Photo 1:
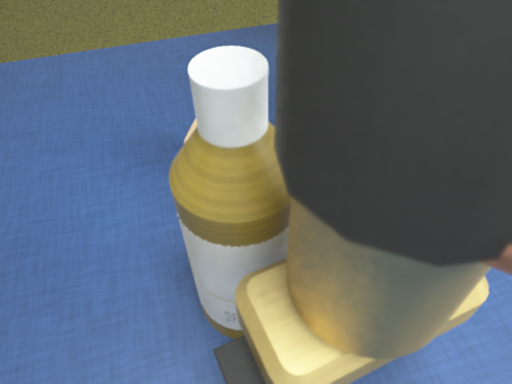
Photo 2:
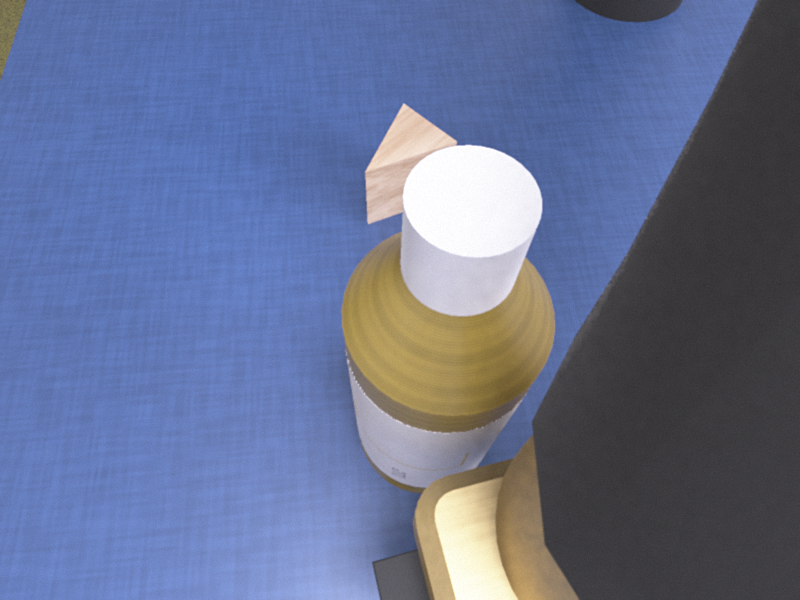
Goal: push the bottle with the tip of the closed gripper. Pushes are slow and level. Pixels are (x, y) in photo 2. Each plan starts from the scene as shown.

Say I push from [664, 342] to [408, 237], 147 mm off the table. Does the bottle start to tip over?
Yes.

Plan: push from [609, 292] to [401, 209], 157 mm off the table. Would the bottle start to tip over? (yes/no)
yes
